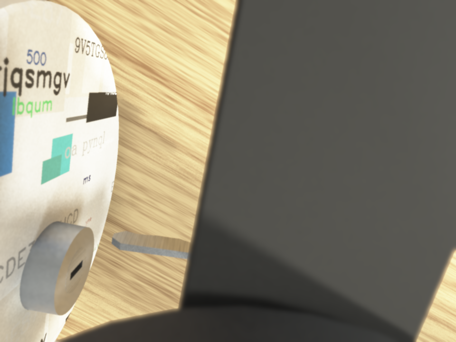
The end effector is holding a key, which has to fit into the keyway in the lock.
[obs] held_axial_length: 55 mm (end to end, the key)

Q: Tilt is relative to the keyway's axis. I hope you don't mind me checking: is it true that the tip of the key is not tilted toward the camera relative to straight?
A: No
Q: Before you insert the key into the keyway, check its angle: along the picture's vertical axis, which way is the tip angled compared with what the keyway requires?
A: Down
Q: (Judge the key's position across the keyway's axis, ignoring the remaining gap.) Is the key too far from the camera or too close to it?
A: Too close to the camera, by 6.9 mm.
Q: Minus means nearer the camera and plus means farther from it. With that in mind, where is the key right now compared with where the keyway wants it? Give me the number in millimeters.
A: -6.9 mm
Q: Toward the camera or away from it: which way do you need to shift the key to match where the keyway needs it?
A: Away
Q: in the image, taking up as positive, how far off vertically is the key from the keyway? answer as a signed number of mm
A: +10.9 mm
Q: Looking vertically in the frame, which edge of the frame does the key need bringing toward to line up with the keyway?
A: The bottom edge
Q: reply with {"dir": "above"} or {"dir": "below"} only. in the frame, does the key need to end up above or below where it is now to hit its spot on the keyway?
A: {"dir": "below"}
